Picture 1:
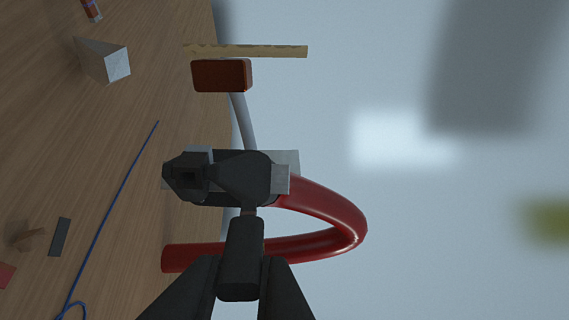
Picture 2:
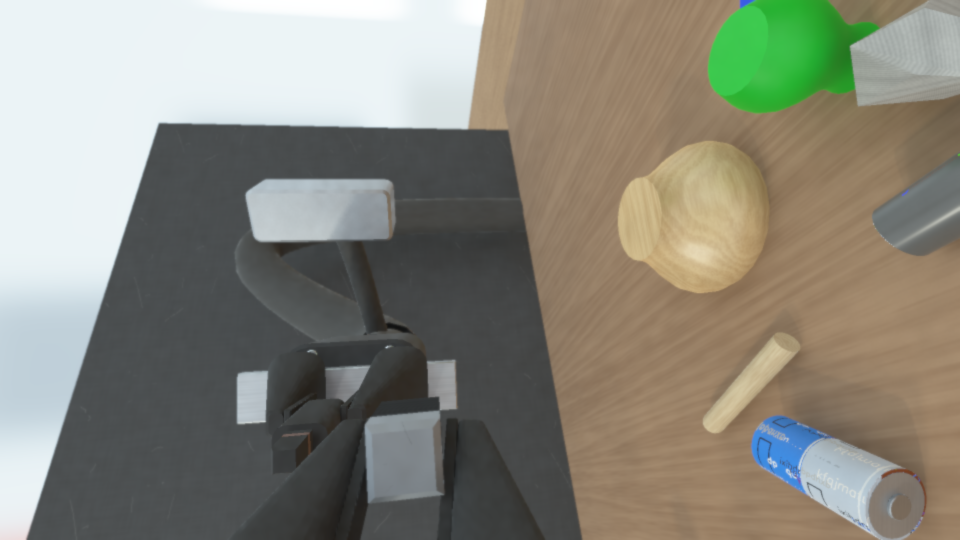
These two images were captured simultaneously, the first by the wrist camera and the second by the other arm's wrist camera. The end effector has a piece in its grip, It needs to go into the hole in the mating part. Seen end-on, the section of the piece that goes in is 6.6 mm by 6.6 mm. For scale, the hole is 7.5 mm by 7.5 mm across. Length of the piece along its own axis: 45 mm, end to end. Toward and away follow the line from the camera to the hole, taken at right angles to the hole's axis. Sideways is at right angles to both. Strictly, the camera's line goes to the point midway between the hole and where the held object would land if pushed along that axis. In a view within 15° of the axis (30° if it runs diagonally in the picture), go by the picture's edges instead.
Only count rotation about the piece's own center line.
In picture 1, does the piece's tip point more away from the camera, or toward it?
away
